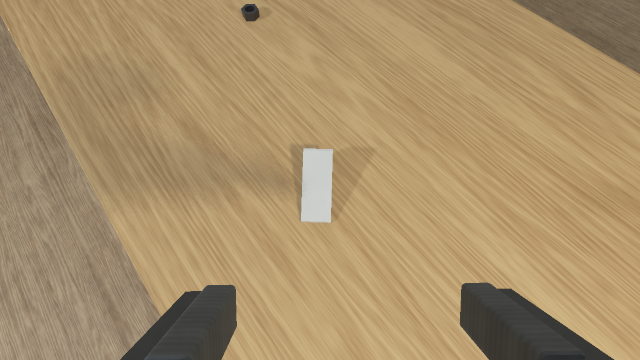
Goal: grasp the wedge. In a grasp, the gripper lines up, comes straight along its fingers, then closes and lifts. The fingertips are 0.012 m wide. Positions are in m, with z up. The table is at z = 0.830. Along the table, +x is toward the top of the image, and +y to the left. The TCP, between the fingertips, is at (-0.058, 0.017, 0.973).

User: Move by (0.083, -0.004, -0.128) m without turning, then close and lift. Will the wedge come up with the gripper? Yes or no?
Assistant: No

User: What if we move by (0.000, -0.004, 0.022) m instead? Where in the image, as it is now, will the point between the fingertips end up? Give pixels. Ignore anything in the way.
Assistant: (373, 304)

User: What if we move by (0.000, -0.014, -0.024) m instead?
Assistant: (376, 306)

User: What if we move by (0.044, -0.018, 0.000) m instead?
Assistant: (391, 179)

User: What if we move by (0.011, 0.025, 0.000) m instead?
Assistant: (272, 268)

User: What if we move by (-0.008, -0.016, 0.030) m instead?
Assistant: (439, 344)

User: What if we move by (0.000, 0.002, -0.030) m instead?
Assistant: (337, 306)

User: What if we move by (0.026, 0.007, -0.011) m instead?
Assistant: (325, 233)
